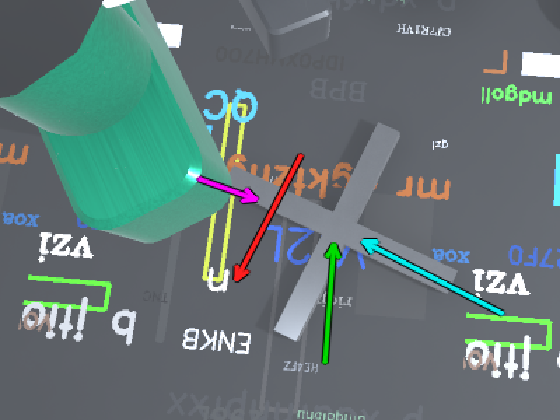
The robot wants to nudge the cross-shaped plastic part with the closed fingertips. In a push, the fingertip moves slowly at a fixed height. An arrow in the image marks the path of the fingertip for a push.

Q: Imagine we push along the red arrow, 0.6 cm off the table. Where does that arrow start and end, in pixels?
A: From (300, 155) to (236, 279)

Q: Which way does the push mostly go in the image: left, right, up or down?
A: down

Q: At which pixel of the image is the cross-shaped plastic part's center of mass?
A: (339, 229)

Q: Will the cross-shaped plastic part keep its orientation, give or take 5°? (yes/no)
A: no
